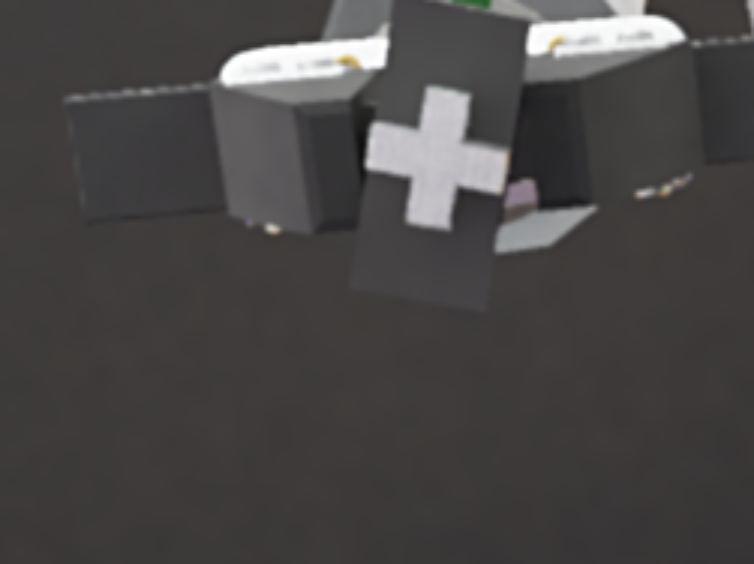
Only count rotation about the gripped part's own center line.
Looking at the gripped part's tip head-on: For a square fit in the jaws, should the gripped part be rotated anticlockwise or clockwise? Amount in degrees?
Anticlockwise, 16.3°

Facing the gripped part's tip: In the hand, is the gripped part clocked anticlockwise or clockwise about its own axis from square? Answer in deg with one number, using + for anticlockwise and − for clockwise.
-16.3

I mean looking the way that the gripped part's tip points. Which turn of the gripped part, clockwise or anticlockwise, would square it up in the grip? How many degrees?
Clockwise, 16.3°
